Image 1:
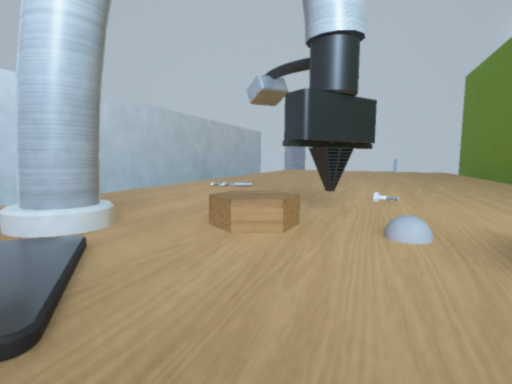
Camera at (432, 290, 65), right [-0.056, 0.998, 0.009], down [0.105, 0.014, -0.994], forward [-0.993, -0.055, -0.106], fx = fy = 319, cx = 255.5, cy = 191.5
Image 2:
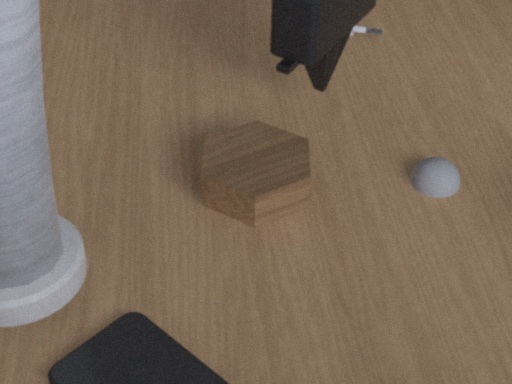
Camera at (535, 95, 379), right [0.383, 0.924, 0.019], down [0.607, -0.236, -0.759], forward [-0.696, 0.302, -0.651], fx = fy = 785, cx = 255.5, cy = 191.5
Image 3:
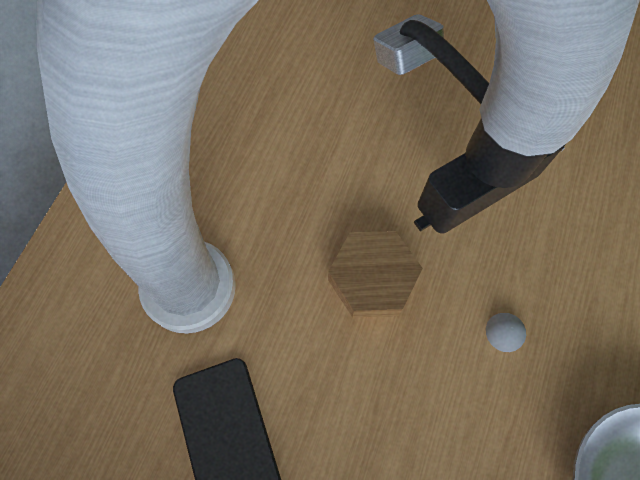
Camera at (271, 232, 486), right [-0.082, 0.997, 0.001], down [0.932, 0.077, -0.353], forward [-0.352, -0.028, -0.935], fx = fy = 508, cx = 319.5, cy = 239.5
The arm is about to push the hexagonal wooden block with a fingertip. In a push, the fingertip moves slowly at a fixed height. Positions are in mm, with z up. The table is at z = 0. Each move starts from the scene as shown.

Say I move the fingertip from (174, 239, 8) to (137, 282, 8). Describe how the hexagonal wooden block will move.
It slides, and turns counterclockwise by about 20° (seen from above).

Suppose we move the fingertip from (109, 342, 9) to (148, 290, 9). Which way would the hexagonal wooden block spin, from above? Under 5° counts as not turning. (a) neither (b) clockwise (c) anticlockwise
b
